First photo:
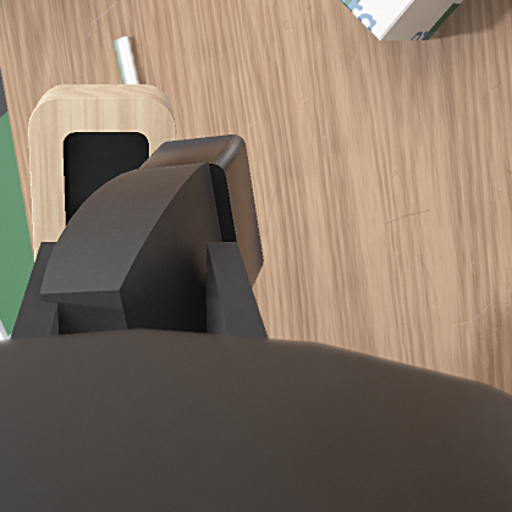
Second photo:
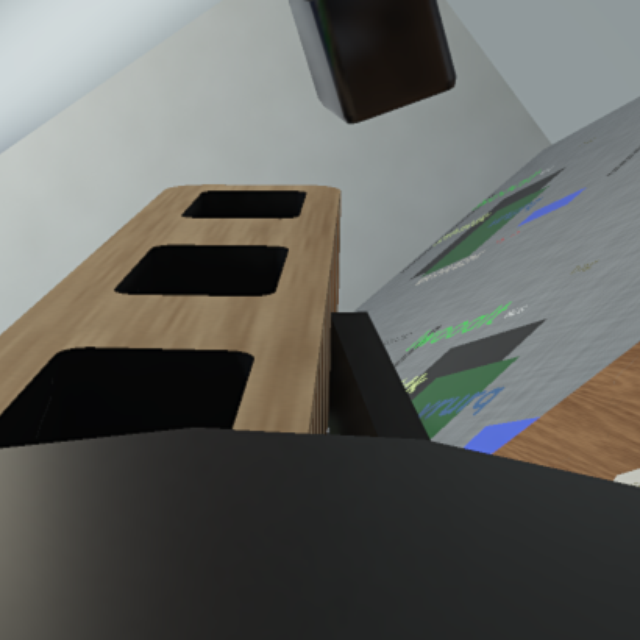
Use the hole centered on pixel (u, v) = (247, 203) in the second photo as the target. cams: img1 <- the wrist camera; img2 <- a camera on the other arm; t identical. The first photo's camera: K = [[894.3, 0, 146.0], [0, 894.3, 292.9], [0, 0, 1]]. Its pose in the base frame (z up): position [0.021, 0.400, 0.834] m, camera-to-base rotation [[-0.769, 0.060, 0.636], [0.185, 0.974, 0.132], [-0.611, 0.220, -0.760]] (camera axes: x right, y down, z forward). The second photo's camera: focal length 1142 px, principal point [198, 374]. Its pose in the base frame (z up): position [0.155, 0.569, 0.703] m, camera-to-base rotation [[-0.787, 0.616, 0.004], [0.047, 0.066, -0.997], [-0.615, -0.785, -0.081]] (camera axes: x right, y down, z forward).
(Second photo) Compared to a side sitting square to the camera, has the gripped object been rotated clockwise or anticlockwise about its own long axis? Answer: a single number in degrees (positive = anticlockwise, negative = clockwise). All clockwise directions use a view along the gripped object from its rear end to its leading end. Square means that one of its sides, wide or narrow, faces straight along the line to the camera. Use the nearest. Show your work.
Across its leading end, its midline runs from [334, 114] to [435, 78]
Square to the camera, that would run from [334, 113] to [437, 79]
So it's rolled about 10° anticlockwise
=> 10
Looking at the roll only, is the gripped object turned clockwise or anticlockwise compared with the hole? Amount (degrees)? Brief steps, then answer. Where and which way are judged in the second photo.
Across its leading end, its midline runs from [334, 114] to [435, 78]
Matched to the hole, that would run from [334, 112] to [437, 79]
So it's rolled about 11° anticlockwise
=> anticlockwise, 11°
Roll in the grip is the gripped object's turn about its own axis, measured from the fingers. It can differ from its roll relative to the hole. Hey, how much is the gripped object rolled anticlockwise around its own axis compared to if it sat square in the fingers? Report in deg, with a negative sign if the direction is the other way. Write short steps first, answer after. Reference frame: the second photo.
Across its leading end, its midline runs from [334, 114] to [435, 78]
Square in the fingers, that would run from [334, 112] to [437, 79]
So it's rolled about 12° anticlockwise
=> 12
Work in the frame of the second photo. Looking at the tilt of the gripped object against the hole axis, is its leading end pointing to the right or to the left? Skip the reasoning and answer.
right
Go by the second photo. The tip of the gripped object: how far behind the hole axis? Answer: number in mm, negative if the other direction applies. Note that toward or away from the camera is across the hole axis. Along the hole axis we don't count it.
2.2
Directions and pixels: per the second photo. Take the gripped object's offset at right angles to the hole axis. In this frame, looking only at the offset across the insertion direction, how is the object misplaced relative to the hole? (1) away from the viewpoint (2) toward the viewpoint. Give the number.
1
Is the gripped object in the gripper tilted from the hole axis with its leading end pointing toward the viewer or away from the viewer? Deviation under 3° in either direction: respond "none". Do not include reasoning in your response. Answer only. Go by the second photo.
away
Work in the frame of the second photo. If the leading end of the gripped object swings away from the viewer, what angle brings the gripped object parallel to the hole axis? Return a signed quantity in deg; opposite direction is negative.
-6
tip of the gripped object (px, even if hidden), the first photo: [213, 205]
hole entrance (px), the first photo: [106, 198]
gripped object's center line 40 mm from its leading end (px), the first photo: [145, 309]
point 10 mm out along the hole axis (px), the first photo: [105, 213]
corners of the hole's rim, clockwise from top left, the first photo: [62, 132], [149, 131], [148, 262], [66, 262]
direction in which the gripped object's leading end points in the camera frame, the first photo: [0.30, -0.44, 0.85]
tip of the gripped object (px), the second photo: [385, 96]
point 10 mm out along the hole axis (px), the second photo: [247, 132]
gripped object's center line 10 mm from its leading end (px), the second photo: [365, 26]
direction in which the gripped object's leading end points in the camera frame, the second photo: [0.33, 0.88, 0.34]
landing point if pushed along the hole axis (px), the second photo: [381, 201]
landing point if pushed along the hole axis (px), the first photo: [207, 183]
